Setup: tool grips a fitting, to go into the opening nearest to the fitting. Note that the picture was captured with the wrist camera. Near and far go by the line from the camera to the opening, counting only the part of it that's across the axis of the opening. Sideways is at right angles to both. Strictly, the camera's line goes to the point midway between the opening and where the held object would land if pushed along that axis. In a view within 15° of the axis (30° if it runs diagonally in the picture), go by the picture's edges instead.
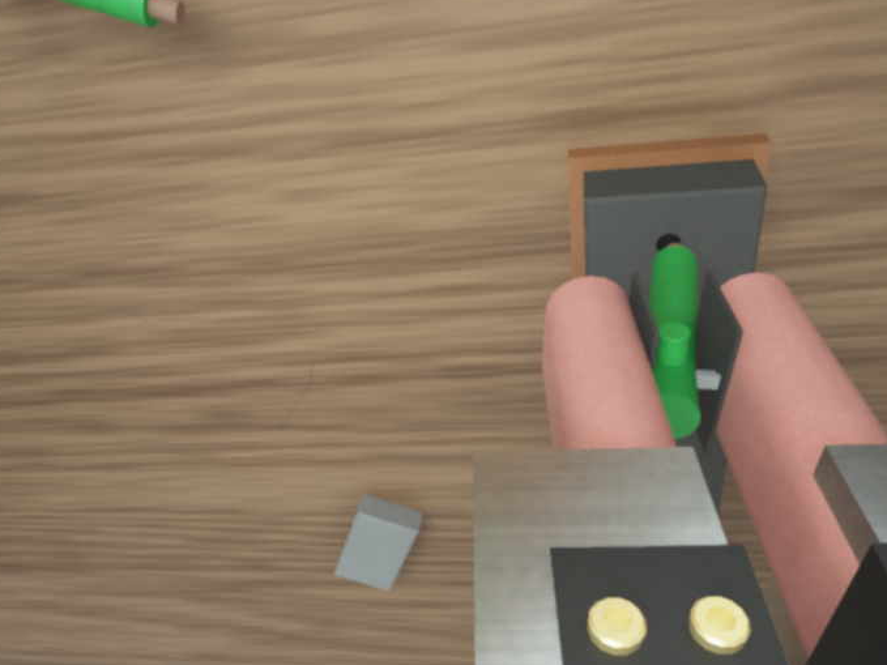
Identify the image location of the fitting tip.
x=675, y=252
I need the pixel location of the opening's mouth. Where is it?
x=668, y=244
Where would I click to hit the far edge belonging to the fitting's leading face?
x=677, y=262
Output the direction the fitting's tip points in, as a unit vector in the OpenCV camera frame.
[0.25, -0.61, 0.75]
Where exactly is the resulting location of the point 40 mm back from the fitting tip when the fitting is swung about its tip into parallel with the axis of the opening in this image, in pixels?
x=706, y=392
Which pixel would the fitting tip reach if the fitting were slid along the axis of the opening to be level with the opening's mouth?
x=672, y=239
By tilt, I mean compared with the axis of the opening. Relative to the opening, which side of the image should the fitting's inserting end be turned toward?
Left
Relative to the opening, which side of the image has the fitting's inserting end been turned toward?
Right
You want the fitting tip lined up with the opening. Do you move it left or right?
Left
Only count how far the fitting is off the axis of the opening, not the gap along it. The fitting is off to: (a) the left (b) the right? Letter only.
b
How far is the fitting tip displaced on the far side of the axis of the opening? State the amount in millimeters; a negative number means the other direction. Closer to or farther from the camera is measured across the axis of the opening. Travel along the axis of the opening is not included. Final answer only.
-0.7
